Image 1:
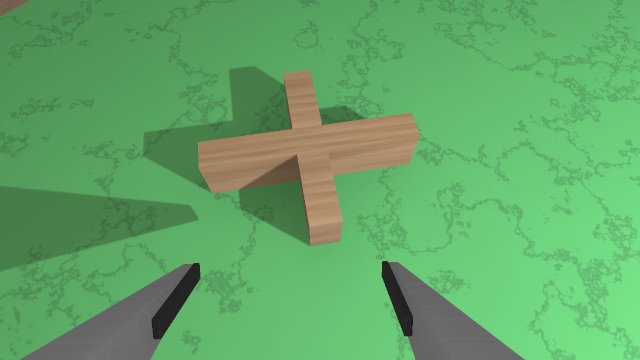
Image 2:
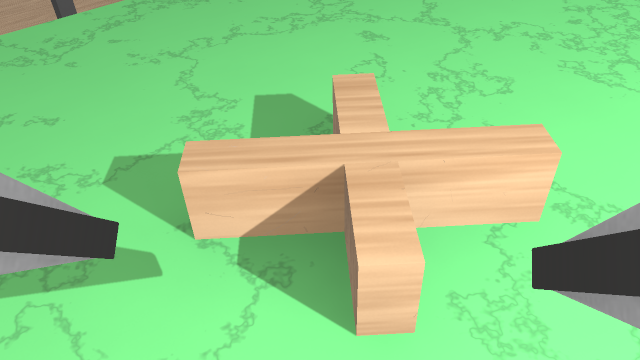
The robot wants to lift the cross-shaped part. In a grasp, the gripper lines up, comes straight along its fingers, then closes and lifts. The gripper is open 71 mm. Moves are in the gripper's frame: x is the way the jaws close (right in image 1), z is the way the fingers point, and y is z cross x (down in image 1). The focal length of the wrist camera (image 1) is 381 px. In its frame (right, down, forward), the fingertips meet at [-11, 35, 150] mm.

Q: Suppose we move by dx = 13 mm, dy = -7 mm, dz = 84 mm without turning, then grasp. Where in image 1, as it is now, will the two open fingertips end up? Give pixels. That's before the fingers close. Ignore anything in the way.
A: [263, 199] and [380, 198]

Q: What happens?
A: It's held firmly, and lifts cleanly.

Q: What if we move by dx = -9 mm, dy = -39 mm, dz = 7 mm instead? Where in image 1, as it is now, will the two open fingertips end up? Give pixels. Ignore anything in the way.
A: [176, 168] and [359, 167]

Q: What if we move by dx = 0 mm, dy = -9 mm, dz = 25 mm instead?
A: [215, 227] and [372, 226]

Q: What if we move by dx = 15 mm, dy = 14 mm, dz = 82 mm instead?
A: [266, 233] and [382, 232]

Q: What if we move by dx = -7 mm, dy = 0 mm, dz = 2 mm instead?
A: [185, 268] and [364, 266]

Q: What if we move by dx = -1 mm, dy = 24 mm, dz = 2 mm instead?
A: [202, 322] and [375, 320]
